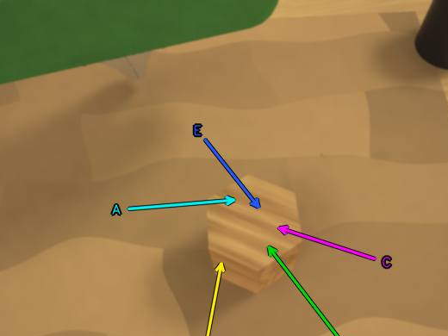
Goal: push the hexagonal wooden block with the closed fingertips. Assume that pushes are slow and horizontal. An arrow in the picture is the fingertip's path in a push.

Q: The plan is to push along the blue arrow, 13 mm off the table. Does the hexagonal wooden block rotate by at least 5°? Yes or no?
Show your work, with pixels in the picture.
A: The push goes from (205, 139) to (258, 206).
In the picture, it goes mostly down.
The center of mass is at (252, 236). Projected to the push's height, it's at (252, 241).
The push's line passes right of the center of mass.
Pushing down, right of the center of mass, turns it clockwise.
Answer: Yes
